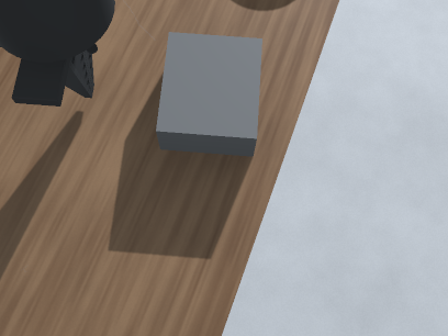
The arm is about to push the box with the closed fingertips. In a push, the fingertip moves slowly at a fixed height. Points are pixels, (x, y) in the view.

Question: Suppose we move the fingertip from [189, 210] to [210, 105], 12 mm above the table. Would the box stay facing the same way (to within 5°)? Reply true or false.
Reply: true
